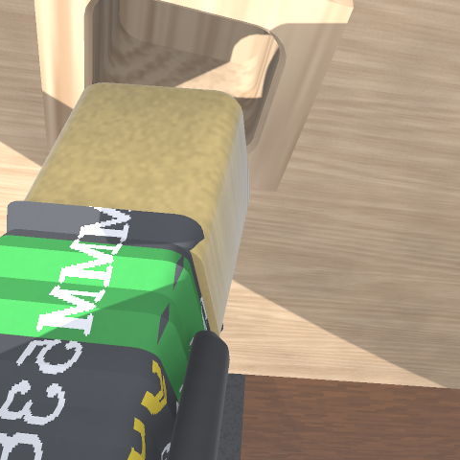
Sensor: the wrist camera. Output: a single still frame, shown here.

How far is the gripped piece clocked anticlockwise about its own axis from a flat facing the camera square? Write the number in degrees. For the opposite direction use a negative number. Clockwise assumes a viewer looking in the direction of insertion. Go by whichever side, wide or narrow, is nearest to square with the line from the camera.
23
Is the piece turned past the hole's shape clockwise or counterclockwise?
counterclockwise
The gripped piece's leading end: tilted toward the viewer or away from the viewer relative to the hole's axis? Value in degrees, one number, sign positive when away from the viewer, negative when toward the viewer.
1
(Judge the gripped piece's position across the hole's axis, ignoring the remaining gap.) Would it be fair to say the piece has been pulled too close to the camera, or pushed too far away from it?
pushed
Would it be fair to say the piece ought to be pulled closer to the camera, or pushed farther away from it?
pulled
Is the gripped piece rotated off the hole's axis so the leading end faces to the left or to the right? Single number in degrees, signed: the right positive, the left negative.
7
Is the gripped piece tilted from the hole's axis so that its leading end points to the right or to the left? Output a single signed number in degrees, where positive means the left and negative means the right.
-7
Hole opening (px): [181, 87]
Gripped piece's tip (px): [174, 144]
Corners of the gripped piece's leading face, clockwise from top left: [84, 80], [238, 91], [249, 197], [122, 186]
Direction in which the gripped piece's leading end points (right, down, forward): [0.11, -0.78, 0.62]
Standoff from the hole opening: 5.9 mm
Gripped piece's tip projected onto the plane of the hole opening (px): [178, 119]
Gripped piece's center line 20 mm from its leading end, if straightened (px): [157, 243]
